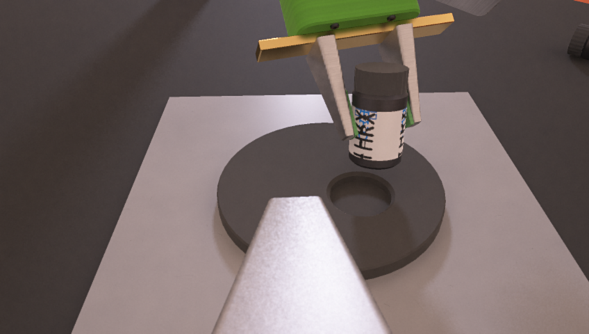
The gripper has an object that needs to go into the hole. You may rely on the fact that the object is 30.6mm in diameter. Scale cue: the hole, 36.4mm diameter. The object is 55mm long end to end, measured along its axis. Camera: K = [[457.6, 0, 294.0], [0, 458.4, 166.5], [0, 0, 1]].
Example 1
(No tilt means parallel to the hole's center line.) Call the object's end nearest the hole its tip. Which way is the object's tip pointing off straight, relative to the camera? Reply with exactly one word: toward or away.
toward
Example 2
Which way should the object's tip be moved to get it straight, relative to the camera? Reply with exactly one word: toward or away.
away
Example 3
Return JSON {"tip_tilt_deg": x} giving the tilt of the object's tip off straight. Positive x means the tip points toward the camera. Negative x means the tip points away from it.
{"tip_tilt_deg": 14}
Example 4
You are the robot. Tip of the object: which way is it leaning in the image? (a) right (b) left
a
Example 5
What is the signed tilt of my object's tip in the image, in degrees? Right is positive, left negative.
2°
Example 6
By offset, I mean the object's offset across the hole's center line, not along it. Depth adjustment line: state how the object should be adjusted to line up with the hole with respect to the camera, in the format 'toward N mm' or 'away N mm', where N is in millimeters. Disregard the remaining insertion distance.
toward 13.0 mm
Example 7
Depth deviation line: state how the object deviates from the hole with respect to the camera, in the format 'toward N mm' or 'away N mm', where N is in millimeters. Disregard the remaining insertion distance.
away 13.0 mm
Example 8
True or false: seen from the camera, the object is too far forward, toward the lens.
False
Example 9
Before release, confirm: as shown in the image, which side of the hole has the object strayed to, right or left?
Right
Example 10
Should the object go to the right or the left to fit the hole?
It should go to the left.
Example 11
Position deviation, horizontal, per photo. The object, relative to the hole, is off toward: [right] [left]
Right
